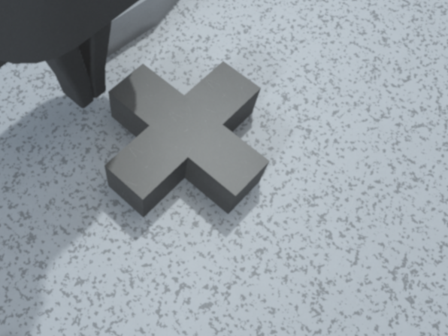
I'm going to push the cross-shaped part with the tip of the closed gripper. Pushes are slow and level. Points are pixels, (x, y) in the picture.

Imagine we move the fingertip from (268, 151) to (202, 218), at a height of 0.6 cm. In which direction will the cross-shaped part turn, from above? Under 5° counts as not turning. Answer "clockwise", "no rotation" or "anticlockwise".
clockwise
